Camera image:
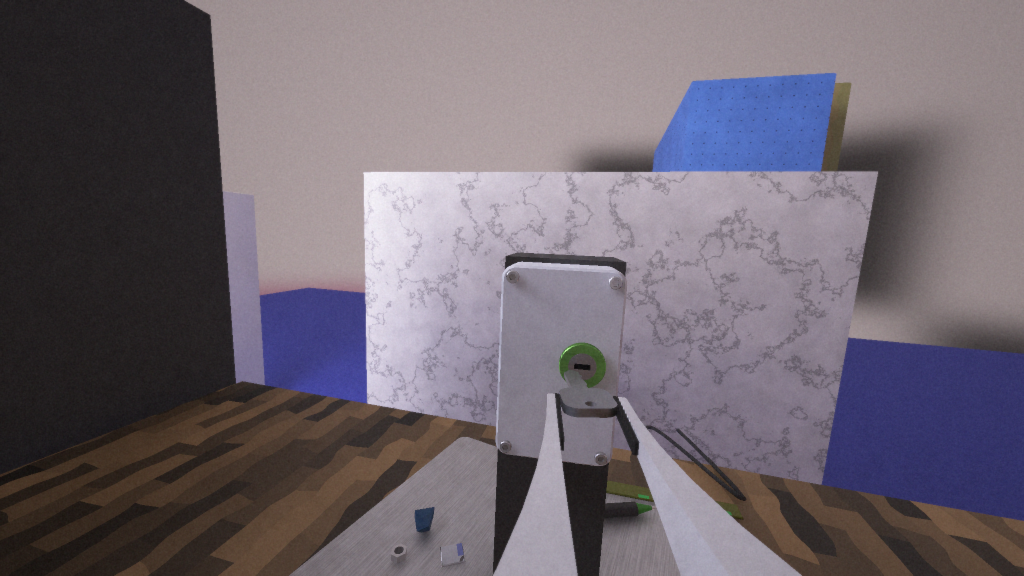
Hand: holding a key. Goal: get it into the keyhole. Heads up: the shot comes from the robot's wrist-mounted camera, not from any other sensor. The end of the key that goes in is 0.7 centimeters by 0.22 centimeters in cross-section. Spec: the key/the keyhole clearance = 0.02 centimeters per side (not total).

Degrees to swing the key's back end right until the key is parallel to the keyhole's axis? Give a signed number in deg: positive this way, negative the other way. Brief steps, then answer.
Tip at (570, 372)
30 mm back along its center line: (585, 399)
If it were straight, that would be at (571, 402)
The difference has a component of 14.2 px right
At about 2.78 px/mm, that's 14.2 / 2.78 = 5.1 mm
Its back end leans asin(5.1 / 30) = 10° that way, so its tip points left
=> -10
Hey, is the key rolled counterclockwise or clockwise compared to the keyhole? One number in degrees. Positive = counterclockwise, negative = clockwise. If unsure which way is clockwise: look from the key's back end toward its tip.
1
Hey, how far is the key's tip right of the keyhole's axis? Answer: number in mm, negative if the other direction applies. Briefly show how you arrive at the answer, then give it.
Tip at (570, 372), keyhole at (582, 366)
Gap along the axis ≈ 6.8 mm
Pushed straight in, it lands at (570, 367)
Its miss has a component of 11.7 px left
Scale that way ≈ 2.18 px/mm
Offset = 11.7 / 2.18 = 5.4 mm
=> -5.4
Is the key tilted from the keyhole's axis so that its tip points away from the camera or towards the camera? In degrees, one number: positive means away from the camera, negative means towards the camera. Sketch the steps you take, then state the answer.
Tip at (570, 372)
30 mm back along its center line: (585, 399)
If it were straight, that would be at (571, 402)
The difference has a component of 2.0 px towards the camera
At about 2.61 px/mm, that's 2.0 / 2.61 = 0.8 mm
Its back end leans asin(0.8 / 30) = 2° that way, so its tip points away from the camera
=> 2
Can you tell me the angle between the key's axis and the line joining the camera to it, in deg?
21 deg
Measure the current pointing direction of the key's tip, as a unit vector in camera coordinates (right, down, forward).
[-0.02, -0.10, 1.00]
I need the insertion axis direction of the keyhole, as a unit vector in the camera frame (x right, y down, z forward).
[0.15, -0.13, 0.98]
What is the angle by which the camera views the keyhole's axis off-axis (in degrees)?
20 deg
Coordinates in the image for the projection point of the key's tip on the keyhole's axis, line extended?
(582, 372)
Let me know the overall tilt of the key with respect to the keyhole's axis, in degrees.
10 deg
